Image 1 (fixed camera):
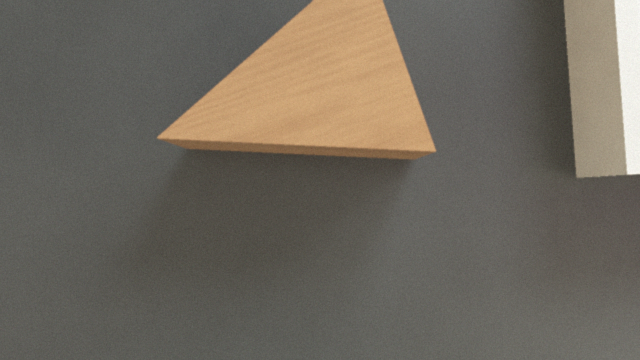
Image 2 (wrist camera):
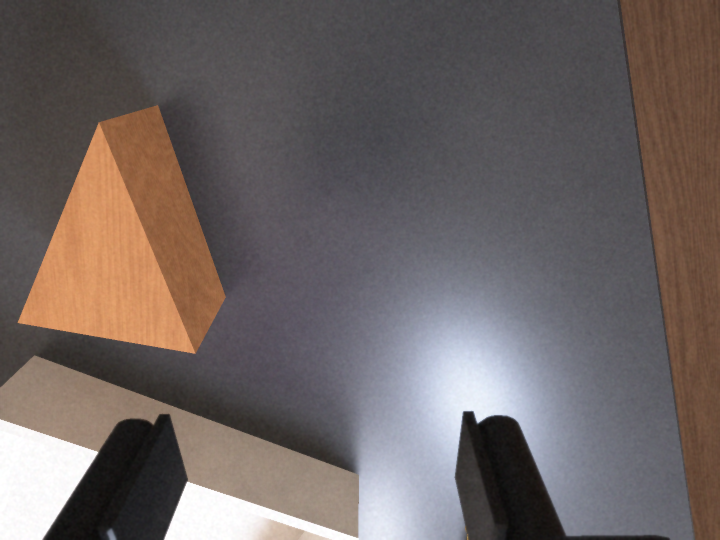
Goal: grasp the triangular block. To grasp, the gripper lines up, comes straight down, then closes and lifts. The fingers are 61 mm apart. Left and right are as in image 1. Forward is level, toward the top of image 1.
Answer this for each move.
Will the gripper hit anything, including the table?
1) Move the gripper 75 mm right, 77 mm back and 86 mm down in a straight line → Yes.
